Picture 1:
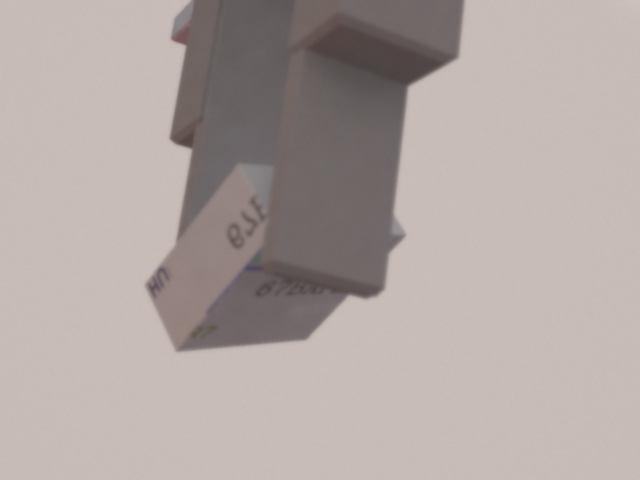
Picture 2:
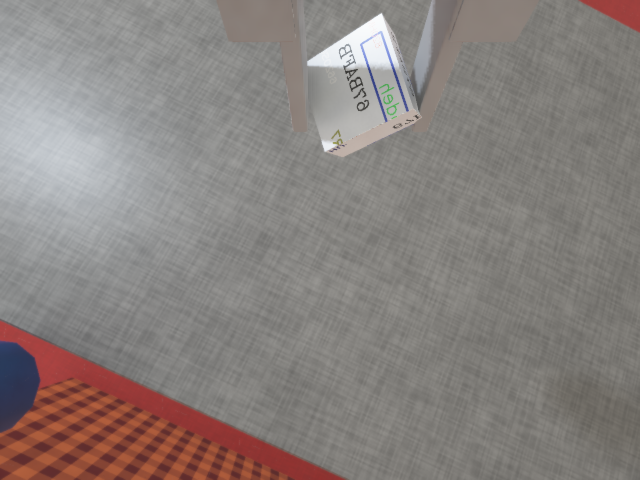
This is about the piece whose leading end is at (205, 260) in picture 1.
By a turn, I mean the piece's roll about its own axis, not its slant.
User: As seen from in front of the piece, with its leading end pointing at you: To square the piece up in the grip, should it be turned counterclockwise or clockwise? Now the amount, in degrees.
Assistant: Clockwise, 28°

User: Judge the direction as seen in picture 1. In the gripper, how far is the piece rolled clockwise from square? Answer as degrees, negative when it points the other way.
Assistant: -28

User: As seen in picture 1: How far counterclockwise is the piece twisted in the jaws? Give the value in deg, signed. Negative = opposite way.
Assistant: 28

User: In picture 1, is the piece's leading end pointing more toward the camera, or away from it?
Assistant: Toward

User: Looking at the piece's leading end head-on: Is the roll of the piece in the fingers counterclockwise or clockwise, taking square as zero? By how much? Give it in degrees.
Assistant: Counterclockwise, 28°
